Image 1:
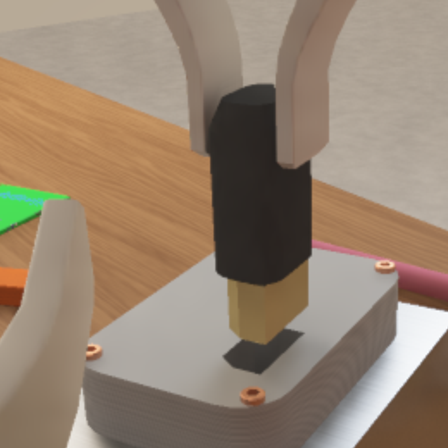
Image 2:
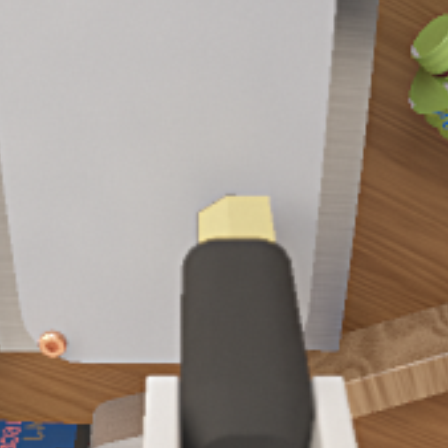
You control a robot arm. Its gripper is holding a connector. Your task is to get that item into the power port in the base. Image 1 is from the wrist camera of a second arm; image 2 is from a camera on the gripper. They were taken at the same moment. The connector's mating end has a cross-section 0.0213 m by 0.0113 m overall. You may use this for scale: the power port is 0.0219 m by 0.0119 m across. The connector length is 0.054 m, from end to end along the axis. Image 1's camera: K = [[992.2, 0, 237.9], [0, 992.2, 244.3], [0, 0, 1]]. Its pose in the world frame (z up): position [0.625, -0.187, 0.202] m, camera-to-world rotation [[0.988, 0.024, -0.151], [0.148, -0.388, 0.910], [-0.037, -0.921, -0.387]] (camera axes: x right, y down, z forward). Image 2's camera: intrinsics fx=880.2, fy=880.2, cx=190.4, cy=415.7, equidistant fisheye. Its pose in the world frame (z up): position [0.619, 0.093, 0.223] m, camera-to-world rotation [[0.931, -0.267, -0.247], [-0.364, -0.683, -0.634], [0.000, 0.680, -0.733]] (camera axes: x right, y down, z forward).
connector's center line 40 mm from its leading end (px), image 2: (242, 410)
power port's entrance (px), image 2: (231, 249)
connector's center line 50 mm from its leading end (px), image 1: (260, 110)

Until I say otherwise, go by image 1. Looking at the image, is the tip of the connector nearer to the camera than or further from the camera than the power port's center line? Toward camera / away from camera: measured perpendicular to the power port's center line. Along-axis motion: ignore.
further

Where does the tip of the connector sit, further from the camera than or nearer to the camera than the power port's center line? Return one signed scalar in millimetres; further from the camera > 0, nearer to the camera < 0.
+3
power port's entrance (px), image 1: (260, 347)
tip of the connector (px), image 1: (266, 320)
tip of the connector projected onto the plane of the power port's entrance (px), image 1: (267, 341)
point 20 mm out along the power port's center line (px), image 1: (258, 268)

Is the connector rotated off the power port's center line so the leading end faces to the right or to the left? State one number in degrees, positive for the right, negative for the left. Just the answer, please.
0.0
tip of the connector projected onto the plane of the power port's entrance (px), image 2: (230, 233)
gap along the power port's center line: 5 mm
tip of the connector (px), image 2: (232, 250)
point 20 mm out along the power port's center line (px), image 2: (235, 316)

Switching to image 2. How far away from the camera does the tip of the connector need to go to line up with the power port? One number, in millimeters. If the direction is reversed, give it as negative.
+3

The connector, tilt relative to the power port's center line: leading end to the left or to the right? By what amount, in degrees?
0.0 degrees
